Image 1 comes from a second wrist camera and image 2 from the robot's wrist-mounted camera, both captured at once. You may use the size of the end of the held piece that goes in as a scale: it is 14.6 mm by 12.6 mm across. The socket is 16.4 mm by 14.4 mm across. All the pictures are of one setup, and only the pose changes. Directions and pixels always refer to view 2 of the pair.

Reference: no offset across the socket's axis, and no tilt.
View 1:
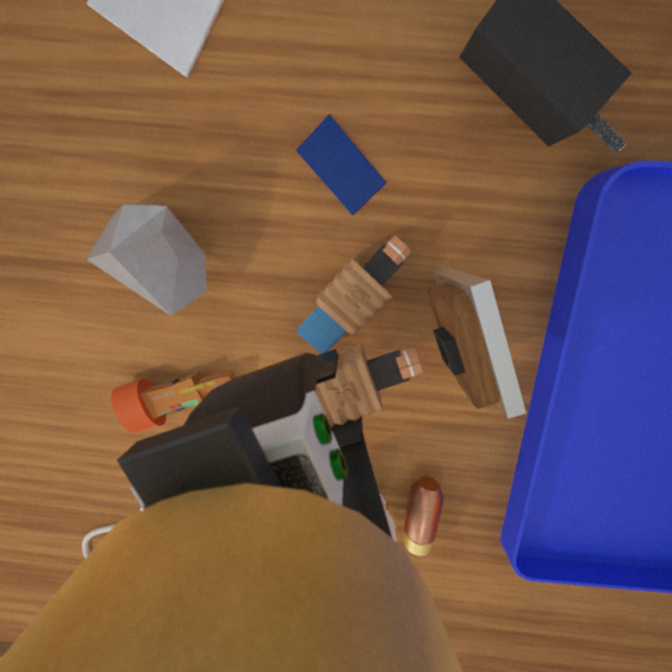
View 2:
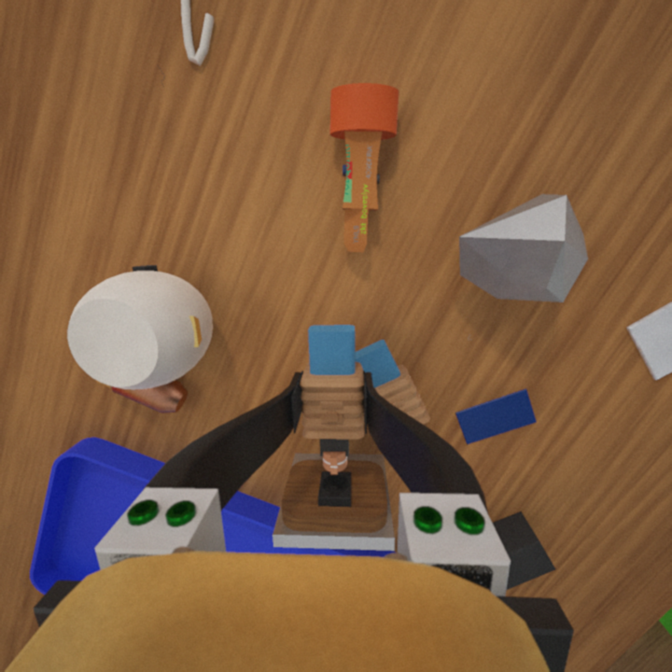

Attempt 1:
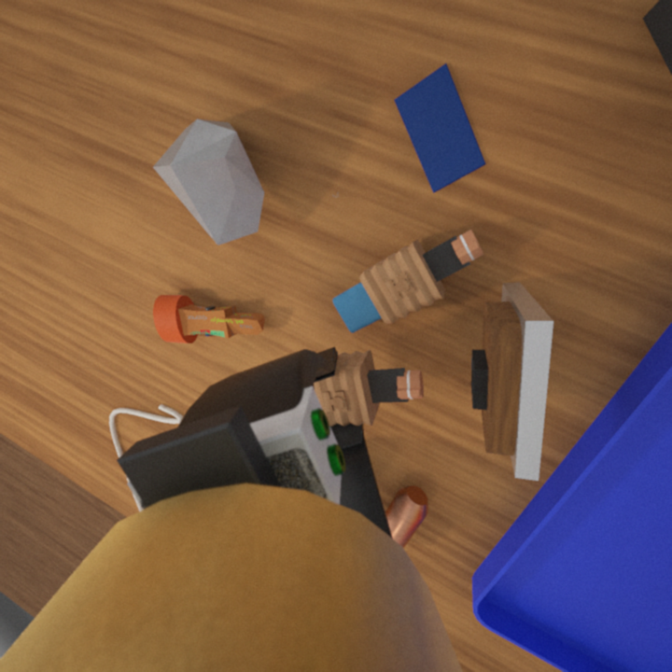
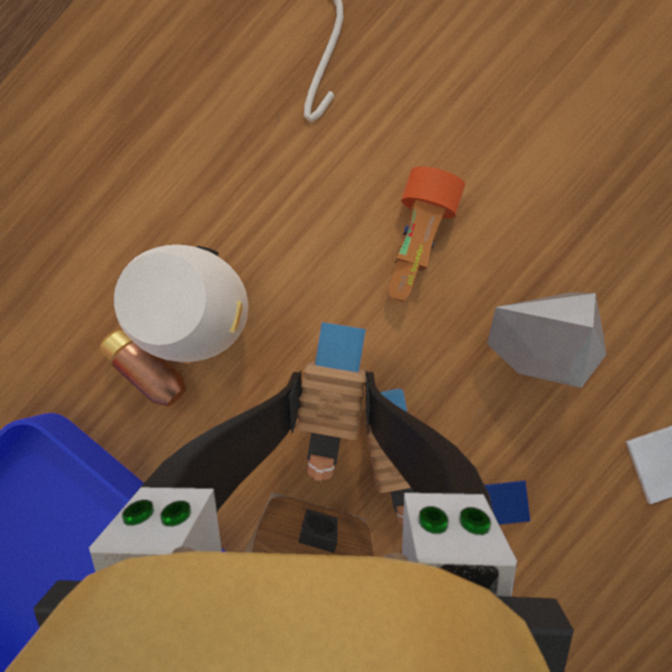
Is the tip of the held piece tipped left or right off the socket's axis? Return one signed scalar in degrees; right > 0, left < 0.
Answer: 5.9
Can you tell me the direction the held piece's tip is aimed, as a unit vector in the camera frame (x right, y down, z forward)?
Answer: [-0.16, 0.99, 0.01]

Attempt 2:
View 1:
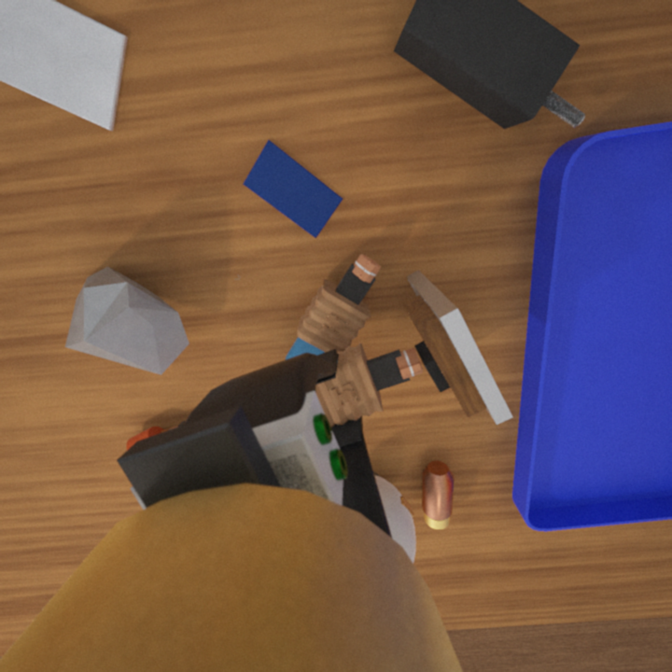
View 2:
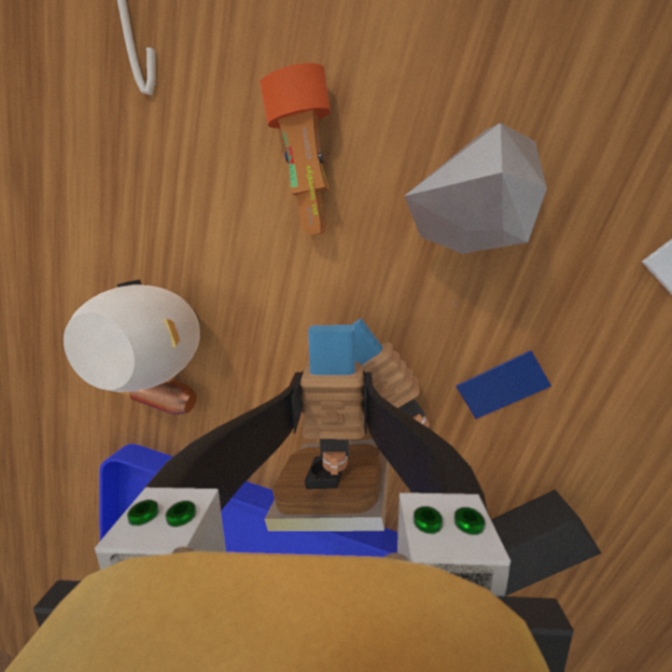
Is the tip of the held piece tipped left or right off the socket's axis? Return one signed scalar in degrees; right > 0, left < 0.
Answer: -9.9
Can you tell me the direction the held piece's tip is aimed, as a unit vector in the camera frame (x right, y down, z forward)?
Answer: [0.02, 0.96, 0.27]
